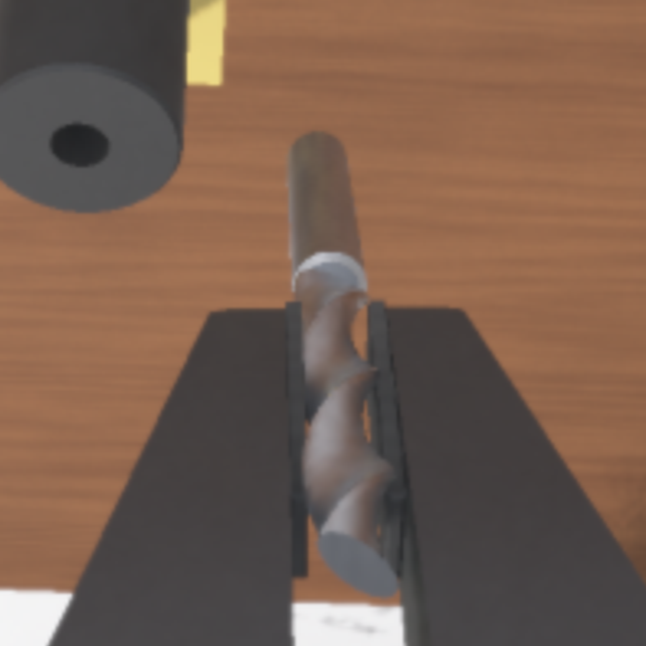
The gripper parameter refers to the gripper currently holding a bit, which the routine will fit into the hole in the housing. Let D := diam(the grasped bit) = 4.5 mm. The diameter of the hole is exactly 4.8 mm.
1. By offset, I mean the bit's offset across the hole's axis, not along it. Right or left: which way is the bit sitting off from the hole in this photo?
right
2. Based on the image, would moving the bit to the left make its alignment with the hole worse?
No
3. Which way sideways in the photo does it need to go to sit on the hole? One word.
left
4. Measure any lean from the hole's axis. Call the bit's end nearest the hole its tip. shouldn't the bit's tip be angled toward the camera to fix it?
yes
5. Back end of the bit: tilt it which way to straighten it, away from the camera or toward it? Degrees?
Away from the camera, 29°
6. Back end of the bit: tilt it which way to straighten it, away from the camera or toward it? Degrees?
Away from the camera, 29°
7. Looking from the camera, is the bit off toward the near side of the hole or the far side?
Near side
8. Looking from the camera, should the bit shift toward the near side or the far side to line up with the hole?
Far side
